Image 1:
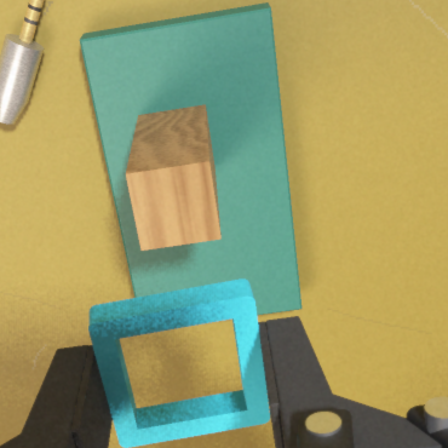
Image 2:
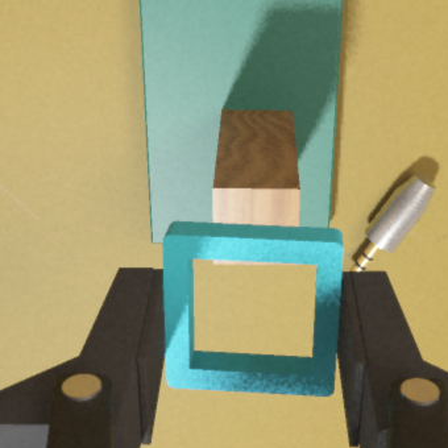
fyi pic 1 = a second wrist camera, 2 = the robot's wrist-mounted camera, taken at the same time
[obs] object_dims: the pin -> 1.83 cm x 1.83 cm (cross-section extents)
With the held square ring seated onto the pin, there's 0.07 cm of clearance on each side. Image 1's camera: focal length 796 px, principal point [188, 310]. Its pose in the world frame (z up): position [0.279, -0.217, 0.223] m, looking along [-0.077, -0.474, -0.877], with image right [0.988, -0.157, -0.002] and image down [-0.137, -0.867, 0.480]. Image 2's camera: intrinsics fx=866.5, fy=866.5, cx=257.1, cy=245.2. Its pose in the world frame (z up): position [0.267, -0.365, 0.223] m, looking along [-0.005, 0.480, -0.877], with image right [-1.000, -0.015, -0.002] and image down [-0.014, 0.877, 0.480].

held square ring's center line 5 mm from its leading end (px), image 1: [183, 373]
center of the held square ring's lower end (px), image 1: [181, 356]
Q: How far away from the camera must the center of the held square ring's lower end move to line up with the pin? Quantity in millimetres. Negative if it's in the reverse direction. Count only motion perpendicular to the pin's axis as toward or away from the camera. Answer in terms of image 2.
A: 10
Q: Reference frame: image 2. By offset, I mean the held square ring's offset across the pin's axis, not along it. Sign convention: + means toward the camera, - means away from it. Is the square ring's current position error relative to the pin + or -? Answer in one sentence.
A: The error is +.
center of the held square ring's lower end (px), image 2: [254, 301]
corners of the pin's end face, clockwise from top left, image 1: [125, 174], [209, 161], [221, 239], [141, 250]
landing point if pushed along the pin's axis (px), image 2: [255, 183]
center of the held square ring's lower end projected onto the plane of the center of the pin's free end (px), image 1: [183, 249]
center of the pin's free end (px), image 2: [255, 227]
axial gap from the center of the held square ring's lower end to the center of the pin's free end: 46 mm
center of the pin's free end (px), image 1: [174, 207]
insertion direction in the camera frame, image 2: [0.00, -0.48, 0.88]
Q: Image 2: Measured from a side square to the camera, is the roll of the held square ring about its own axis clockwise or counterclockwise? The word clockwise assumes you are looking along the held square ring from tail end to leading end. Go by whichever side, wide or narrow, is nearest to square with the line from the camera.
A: counterclockwise
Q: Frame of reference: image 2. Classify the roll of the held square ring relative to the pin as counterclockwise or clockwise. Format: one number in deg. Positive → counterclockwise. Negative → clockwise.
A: 0
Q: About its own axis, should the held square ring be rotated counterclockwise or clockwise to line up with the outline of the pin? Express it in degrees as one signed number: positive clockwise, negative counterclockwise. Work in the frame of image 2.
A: 0
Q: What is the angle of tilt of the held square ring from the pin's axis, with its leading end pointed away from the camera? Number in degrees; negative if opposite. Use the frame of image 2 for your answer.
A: 5
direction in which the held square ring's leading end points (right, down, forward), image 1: [-0.08, -0.54, 0.84]
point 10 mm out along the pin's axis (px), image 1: [173, 224]
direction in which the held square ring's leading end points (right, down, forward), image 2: [0.08, -0.41, 0.91]
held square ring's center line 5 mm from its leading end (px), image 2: [251, 316]
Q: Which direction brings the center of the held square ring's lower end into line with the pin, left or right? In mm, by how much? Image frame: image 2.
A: 0 mm
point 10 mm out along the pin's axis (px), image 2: [255, 250]
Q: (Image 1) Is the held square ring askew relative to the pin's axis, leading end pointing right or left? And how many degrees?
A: 5° left
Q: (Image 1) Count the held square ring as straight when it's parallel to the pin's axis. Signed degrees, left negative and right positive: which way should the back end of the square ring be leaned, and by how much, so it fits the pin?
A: -5°
